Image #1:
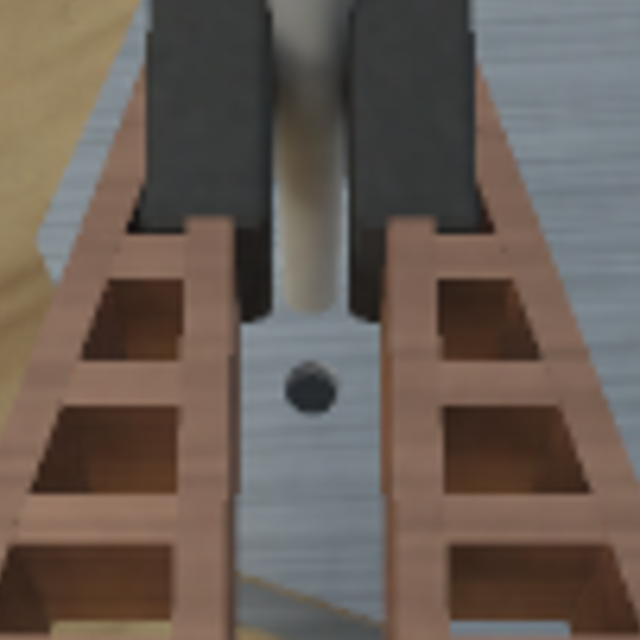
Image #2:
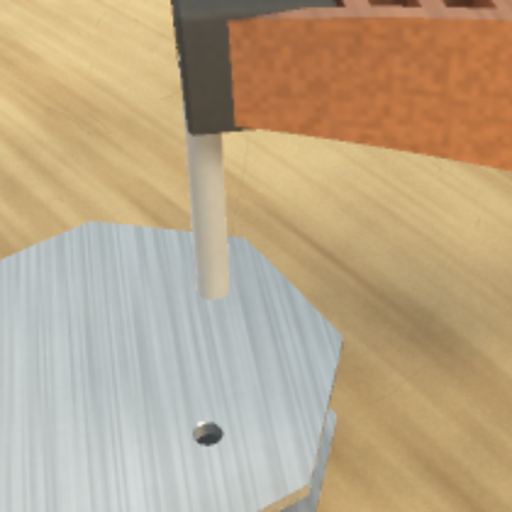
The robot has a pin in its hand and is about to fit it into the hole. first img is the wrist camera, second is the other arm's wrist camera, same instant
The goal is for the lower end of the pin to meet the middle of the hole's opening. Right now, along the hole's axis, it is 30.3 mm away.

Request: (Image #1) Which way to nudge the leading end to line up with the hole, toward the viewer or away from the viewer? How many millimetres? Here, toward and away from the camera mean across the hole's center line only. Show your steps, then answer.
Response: Image #1: leading end at (310, 287), hole at (311, 388)
Image #2: leading end at (213, 288), hole at (208, 433)
Let g be the gap along the axis, d the offset away from image #1's camera, and s the offset to the right in image #1
s ≈ -0.1 mm
In image #1 it looks 7.3 mm out along the axis: 0.31 g + 0.95 d = 7.3
In image #2 it looks 18.8 mm out along the axis: 0.62 g - 0.01 d + 0.78 s = 18.8
Solving: g = 30.4 mm, d = -2.2 mm
=> 2.2 mm away
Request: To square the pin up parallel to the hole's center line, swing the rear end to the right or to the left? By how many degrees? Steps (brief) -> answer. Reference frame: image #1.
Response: Leading end at (310, 287)
30 mm back along its center line: (310, 110)
If it were straight, that would be at (310, 105)
The difference has a component of 0.1 px to the right
At about 16.9 px/mm, that's 0.1 / 16.9 = 0.0 mm
Its rear end leans asin(0.0 / 30) = 0° that way
=> 0°
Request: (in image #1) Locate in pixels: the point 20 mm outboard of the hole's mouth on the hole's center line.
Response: (312, 307)
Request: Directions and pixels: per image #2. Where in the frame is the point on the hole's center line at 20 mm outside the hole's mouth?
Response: (200, 344)
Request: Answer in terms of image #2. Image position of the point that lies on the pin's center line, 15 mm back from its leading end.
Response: (207, 197)
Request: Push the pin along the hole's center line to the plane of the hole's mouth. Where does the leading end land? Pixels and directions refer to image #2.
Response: (223, 432)
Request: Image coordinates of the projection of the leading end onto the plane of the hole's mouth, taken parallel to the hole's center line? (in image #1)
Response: (310, 414)
